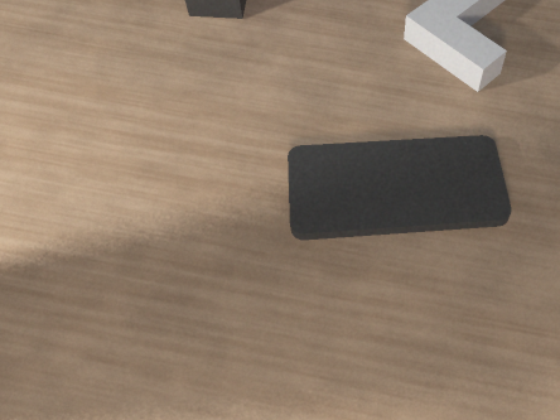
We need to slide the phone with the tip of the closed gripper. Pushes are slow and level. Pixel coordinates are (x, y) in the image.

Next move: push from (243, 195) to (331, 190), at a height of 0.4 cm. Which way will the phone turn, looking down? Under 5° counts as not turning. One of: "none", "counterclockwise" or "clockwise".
none

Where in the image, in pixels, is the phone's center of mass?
(397, 185)

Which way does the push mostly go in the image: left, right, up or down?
right
